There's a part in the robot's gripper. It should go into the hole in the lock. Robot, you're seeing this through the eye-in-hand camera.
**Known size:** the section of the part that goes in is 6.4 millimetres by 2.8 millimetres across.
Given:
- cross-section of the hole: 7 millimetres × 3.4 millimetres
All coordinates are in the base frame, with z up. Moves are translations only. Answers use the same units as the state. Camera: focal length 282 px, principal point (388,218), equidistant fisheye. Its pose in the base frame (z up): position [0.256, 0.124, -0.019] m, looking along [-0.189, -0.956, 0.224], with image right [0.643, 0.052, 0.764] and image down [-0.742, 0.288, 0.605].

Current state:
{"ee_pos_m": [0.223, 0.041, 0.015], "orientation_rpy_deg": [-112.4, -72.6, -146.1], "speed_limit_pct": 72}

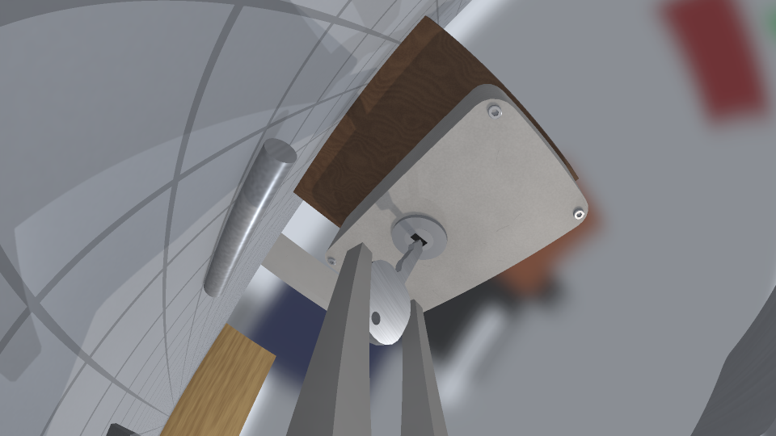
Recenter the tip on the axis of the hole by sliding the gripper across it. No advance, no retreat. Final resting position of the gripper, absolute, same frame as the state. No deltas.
[0.223, 0.041, 0.015]
